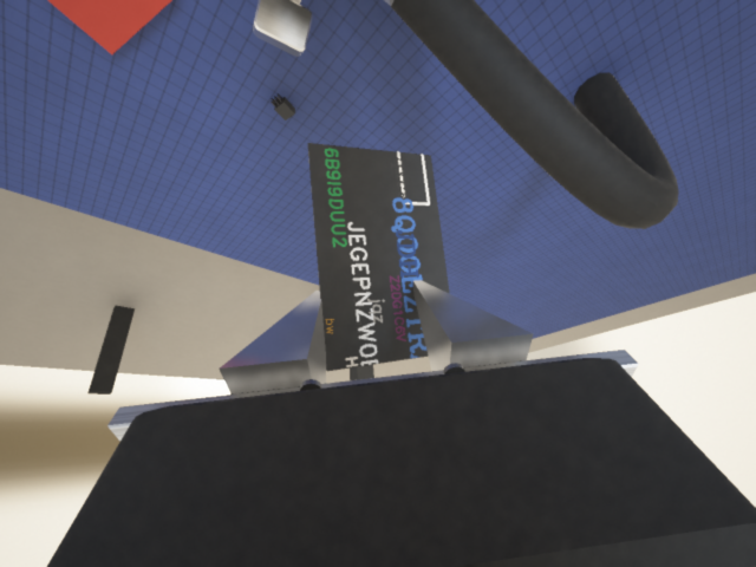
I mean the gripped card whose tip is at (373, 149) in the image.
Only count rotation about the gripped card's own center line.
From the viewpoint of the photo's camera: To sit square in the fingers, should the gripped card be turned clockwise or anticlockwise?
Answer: anticlockwise
